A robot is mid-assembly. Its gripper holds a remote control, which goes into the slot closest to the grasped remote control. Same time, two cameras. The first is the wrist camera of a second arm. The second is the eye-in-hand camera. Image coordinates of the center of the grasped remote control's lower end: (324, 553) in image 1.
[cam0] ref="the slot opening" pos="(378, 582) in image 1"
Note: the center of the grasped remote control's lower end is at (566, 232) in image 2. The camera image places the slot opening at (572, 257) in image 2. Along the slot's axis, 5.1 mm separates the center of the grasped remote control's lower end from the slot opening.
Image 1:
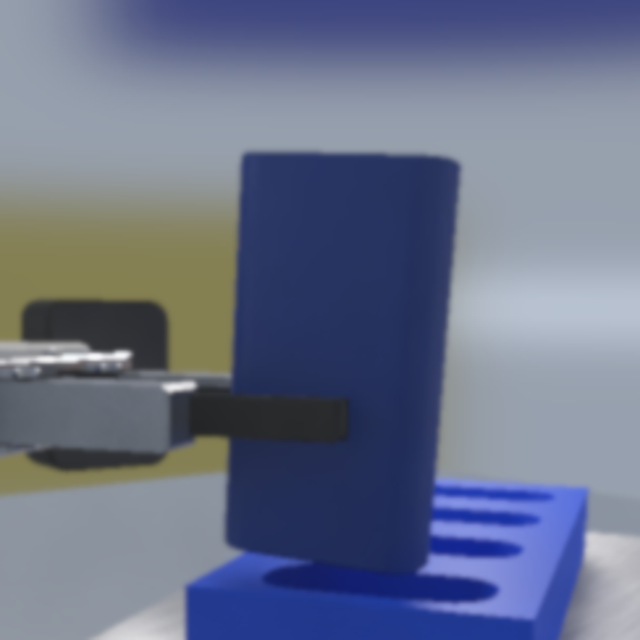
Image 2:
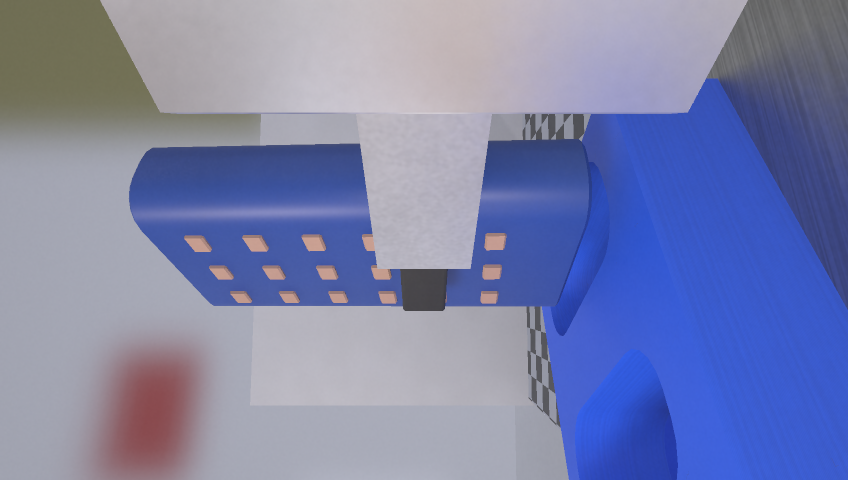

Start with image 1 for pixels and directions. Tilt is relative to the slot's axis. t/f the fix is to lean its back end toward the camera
false

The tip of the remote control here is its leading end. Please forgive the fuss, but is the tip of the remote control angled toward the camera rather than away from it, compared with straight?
No

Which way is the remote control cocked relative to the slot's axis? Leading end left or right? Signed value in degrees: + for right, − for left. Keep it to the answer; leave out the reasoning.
-3

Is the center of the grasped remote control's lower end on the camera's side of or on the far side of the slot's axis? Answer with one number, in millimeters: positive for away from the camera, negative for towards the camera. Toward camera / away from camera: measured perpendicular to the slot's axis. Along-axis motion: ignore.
6.0

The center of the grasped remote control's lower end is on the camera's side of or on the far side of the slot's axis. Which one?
far side

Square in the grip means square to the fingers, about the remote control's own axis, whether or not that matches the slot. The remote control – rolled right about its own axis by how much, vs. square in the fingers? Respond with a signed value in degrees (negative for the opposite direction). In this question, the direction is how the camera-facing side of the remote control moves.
-3

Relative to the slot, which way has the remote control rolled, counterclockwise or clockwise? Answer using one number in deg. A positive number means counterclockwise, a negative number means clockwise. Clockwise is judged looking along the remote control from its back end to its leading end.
-3

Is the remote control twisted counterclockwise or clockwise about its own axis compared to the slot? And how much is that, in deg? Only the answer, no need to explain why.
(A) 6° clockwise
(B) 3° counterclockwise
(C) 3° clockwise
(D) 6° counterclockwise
C
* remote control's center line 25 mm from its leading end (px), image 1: (331, 445)
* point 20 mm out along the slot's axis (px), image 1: (380, 494)
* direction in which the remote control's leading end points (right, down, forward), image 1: [-0.06, 0.98, 0.18]
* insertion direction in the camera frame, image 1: [-0.01, 0.99, 0.13]
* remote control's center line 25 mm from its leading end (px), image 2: (454, 232)
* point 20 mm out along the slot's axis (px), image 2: (492, 257)
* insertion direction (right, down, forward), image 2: [1.00, 0.00, 0.00]
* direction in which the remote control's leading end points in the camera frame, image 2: [1.00, -0.01, -0.07]
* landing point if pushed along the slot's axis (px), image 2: (589, 232)
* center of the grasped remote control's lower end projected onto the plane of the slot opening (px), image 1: (324, 574)
